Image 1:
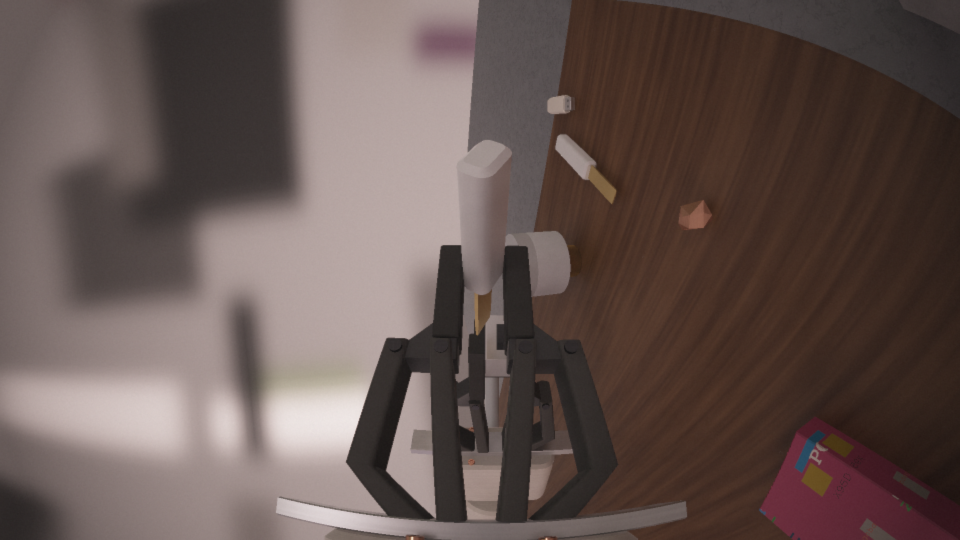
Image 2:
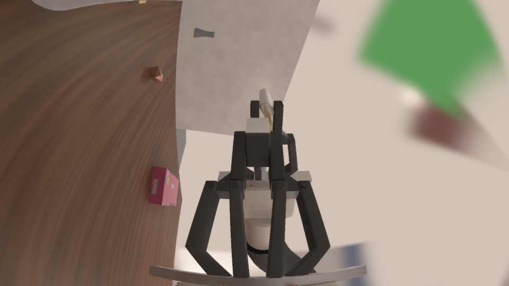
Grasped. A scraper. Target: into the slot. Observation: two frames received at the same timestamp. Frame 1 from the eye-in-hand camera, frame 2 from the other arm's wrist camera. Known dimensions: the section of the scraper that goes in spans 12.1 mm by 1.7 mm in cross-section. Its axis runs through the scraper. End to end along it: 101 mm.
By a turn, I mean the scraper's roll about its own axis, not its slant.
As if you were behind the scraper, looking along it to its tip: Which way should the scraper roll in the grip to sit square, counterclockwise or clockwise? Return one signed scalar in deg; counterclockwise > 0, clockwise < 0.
29.5
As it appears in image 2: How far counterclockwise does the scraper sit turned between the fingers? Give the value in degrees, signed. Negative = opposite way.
29.5
